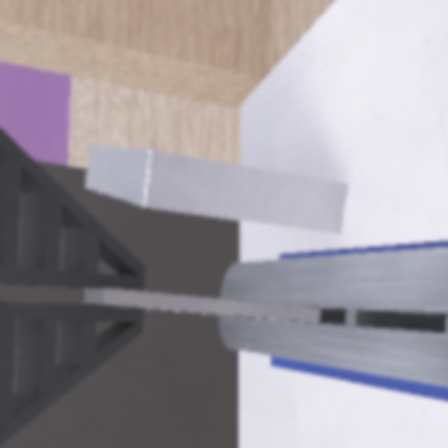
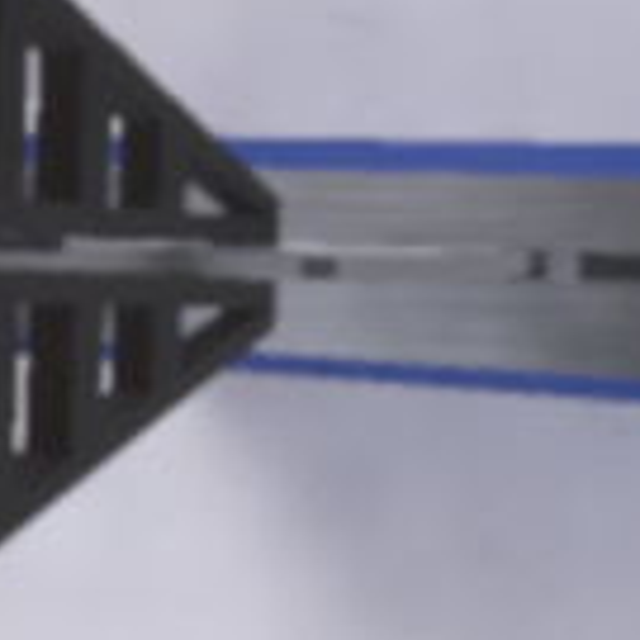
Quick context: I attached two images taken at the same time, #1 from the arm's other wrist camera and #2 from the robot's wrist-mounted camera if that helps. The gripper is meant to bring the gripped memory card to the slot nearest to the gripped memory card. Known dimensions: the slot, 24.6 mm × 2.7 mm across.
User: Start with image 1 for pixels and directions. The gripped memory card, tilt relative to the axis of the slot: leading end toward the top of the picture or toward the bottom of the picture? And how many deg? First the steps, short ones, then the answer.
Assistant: Leading end at x=293, y=314
30 mm back along its center line: x=106, y=297
If it were straight, that would be at x=109, y=297
The difference has a component of 0.3 px toward the top of the picture
At about 6.73 px/mm, that's 0.3 / 6.73 = 0.0 mm
Its back end leans asin(0.0 / 30) = 0° that way
Final answer: 0°
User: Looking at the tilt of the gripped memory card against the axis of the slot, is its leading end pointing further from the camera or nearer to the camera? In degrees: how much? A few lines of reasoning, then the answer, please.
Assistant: If it were straight, the gripped memory card would be seen about 66° from end-on
It's seen about 70° from end-on
Its back end leans 70 - 66 = 4° further from the camera, so its leading end points nearer to the camera
Final answer: 4° nearer
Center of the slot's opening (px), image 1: x=312, y=314
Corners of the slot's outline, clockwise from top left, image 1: x=283, y=305, x=347, y=308, x=345, y=325, x=282, y=320
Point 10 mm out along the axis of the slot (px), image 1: x=256, y=309
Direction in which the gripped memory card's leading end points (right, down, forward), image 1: [0.91, 0.07, 0.41]
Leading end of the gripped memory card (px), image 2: x=407, y=257
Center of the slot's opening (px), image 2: x=429, y=259
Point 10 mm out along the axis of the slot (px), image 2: x=368, y=260
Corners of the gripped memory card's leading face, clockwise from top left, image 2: x=293, y=241, x=528, y=251, x=528, y=275, x=292, y=264
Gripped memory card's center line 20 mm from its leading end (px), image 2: x=286, y=260
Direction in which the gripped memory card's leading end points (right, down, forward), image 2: [0.33, -0.06, 0.94]
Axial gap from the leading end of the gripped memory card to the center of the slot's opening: 3.5 mm
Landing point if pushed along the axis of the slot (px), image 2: x=428, y=257
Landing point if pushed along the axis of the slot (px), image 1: x=312, y=315
